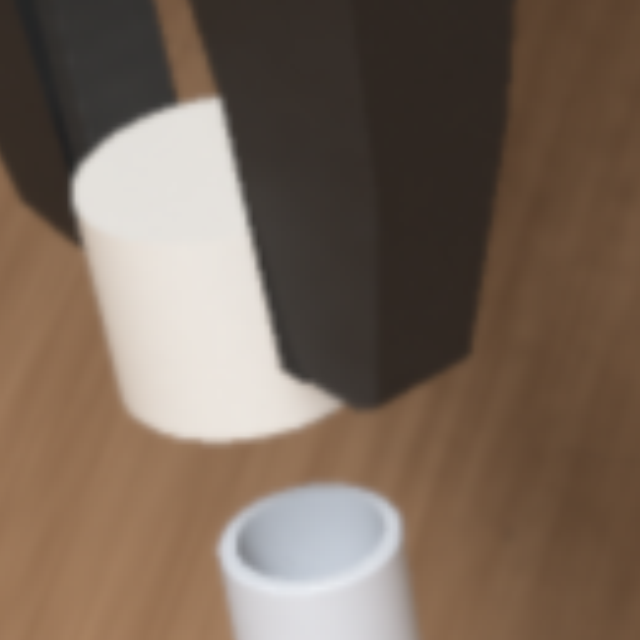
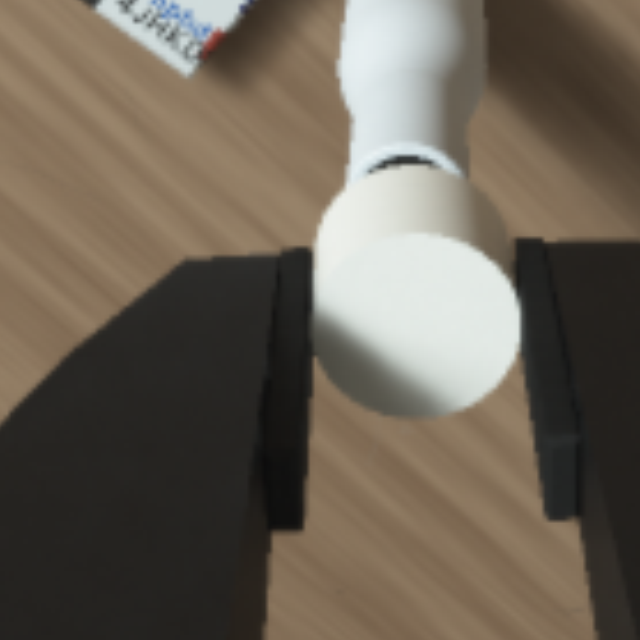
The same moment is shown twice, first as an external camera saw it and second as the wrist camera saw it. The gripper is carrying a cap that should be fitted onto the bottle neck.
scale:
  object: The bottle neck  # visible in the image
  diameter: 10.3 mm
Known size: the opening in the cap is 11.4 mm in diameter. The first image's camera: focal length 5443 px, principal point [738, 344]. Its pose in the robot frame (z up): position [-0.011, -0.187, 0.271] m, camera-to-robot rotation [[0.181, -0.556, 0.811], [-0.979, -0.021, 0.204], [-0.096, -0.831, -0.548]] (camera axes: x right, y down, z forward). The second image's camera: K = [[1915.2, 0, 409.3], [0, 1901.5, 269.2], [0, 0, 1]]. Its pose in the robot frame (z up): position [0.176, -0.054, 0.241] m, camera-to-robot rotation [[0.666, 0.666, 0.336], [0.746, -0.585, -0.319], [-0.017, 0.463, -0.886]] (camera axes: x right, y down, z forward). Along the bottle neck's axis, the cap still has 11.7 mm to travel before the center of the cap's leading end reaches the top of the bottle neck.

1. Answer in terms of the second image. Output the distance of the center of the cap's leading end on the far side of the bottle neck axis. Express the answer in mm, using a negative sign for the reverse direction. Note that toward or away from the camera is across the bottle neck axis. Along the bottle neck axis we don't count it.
-1.2

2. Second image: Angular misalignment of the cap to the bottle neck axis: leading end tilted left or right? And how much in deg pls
1.9° left
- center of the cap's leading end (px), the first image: [255, 366]
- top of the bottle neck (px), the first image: [310, 535]
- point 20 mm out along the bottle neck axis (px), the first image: [258, 234]
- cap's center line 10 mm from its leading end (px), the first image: [220, 212]
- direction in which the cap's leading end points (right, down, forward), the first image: [0.14, 0.83, 0.54]
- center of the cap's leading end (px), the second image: [412, 252]
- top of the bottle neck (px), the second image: [407, 201]
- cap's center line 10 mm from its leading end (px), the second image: [415, 311]
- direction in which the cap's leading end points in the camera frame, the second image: [-0.02, -0.44, 0.90]
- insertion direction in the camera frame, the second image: [0.02, -0.46, 0.89]
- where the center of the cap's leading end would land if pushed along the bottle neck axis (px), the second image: [414, 188]
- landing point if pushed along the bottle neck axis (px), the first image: [286, 540]

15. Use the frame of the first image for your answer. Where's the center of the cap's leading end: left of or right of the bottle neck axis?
left

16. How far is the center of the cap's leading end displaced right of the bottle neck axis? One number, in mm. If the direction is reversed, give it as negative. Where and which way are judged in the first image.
-1.4
